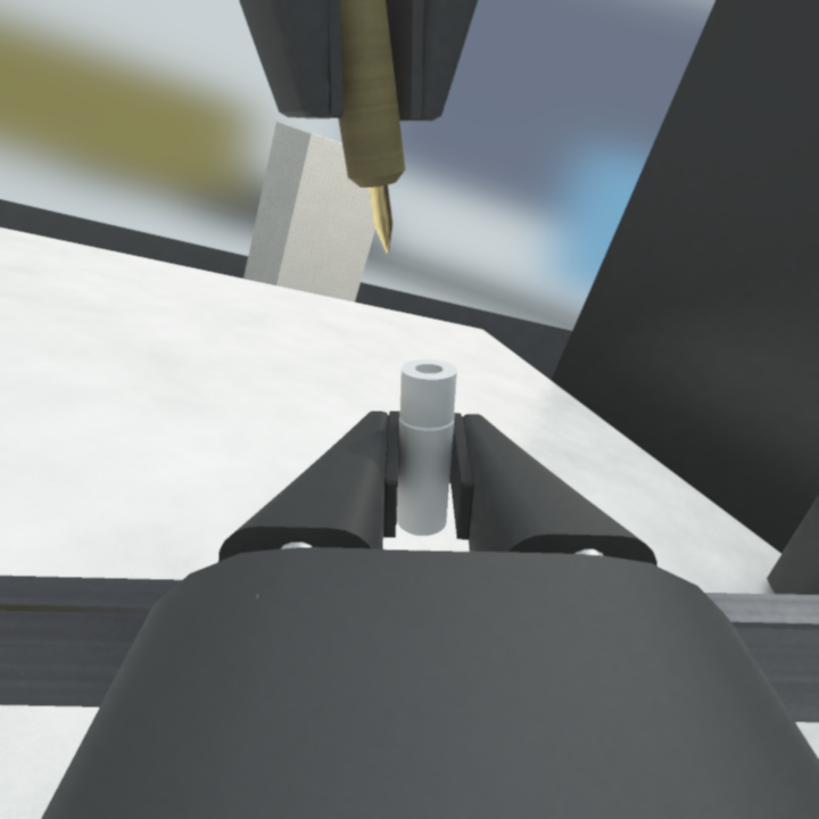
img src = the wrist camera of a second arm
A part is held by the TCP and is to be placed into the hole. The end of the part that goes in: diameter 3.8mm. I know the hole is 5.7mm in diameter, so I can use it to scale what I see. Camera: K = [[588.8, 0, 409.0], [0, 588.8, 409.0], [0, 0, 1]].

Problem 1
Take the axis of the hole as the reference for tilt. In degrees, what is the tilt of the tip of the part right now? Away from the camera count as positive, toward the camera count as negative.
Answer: +3°

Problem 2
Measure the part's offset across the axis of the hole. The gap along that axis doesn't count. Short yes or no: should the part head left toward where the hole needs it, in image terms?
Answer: No

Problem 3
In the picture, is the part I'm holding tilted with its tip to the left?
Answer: No

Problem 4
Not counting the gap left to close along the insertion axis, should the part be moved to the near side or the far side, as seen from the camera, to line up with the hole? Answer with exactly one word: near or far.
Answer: near
